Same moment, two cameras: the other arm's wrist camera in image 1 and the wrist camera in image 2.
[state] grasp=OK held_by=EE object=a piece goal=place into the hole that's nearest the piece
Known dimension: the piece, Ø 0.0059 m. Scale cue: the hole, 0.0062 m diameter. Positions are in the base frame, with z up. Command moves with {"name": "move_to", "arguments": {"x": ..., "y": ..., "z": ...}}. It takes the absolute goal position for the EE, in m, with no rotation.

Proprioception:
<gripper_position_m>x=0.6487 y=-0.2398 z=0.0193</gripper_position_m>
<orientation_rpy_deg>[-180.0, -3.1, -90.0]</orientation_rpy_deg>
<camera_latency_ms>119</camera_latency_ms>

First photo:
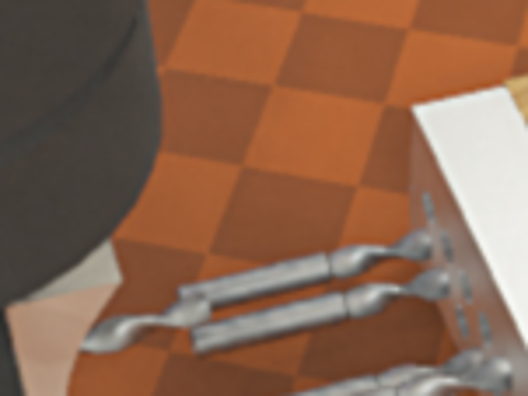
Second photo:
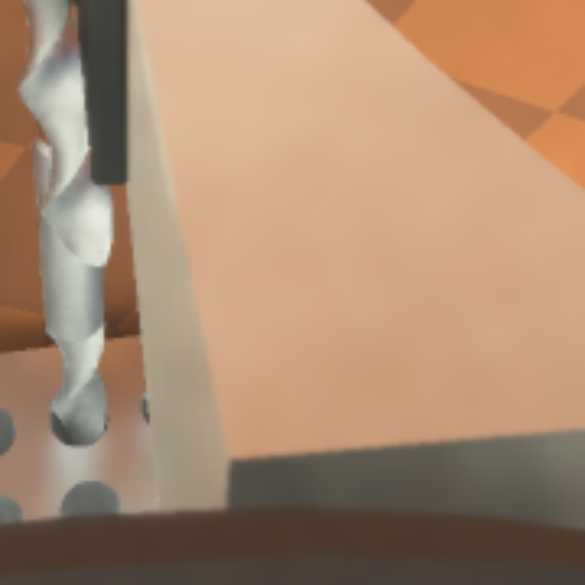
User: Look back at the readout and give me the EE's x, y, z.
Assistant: x=0.6487 y=-0.2398 z=0.0193
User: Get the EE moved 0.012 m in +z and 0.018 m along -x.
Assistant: {"name": "move_to", "arguments": {"x": 0.6307, "y": -0.2398, "z": 0.0313}}
